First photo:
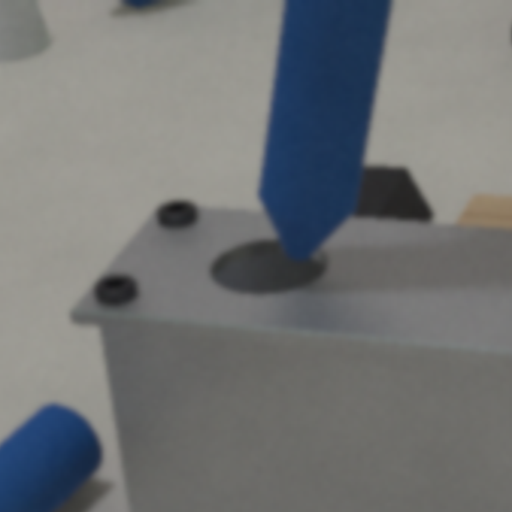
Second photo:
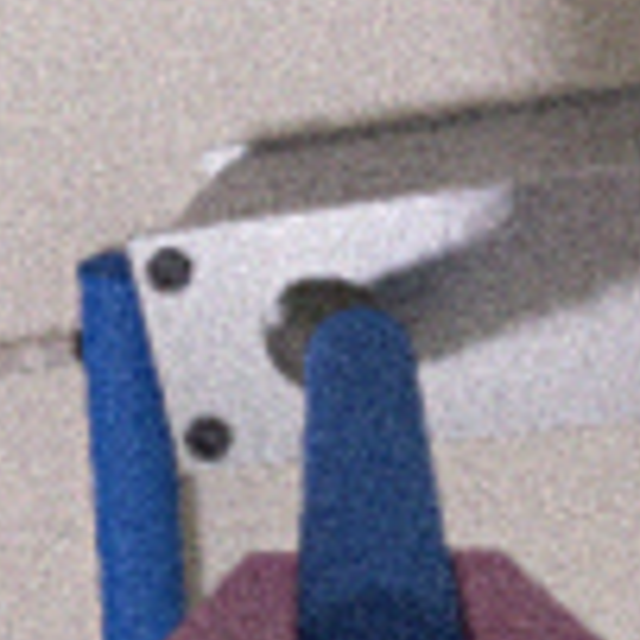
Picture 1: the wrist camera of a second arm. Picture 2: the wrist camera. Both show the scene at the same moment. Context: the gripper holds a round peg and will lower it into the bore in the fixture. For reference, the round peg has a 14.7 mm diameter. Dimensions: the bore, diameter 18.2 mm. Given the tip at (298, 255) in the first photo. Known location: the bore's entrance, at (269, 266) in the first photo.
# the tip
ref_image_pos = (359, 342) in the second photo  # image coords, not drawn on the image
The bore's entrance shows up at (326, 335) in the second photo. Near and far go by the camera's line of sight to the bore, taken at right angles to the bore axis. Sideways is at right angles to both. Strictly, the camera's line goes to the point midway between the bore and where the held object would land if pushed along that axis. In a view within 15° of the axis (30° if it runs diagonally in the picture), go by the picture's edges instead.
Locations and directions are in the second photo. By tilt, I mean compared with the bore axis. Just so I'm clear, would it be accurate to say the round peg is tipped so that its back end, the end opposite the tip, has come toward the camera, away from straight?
Yes
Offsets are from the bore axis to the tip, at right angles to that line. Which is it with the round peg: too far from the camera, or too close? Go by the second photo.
Too close to the camera, 2 mm.
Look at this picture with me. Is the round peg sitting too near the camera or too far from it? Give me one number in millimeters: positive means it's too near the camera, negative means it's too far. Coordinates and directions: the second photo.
+2 mm
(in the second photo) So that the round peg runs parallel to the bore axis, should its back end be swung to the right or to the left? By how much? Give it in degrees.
8° left
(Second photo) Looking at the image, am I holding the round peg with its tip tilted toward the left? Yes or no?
Yes
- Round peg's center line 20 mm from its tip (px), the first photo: (318, 126)
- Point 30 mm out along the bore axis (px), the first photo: (251, 69)
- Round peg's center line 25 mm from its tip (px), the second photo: (363, 401)
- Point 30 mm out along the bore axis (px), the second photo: (279, 428)
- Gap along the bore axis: 2 mm
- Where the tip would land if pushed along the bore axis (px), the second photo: (362, 335)
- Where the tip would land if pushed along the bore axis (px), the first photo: (299, 270)
